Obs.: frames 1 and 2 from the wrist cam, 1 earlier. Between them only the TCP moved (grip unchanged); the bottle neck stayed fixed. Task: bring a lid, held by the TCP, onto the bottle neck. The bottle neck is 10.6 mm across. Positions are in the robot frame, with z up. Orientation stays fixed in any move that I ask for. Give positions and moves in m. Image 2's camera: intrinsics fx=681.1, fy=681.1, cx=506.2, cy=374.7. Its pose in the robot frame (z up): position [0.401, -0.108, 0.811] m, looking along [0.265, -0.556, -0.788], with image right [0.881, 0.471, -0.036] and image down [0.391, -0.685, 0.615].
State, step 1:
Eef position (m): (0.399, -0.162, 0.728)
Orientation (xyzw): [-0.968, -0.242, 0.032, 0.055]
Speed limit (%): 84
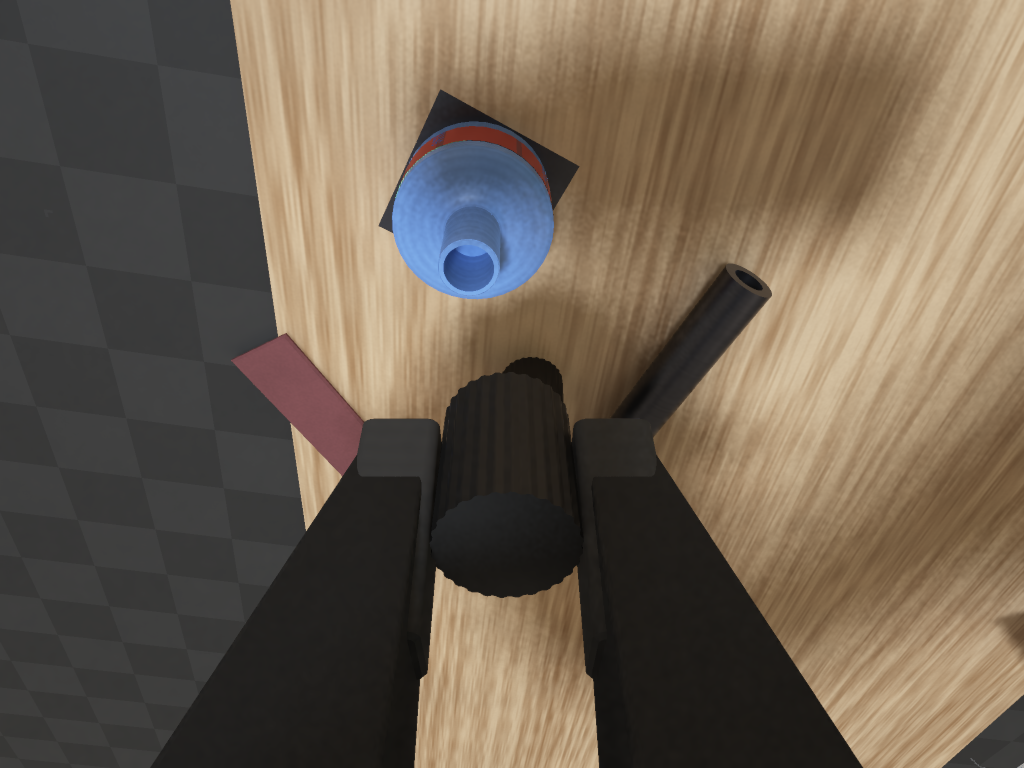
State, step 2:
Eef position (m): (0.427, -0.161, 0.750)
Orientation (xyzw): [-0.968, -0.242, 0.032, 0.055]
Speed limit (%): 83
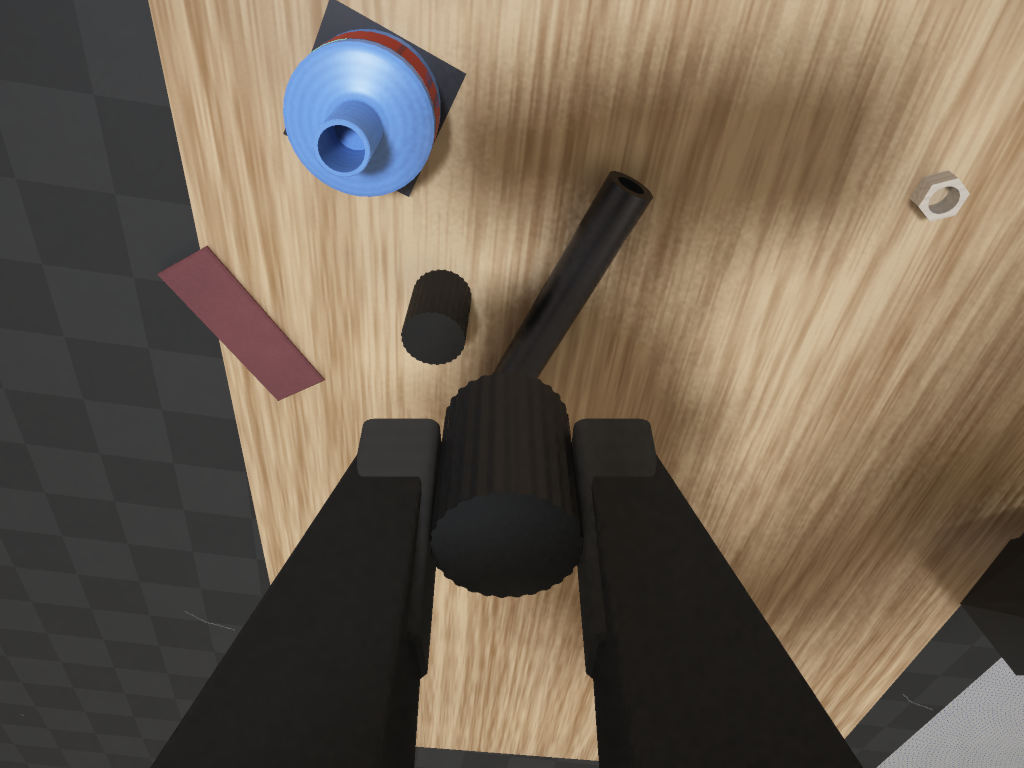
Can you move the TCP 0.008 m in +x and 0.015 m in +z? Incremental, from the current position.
(0.008, 0.000, 0.015)
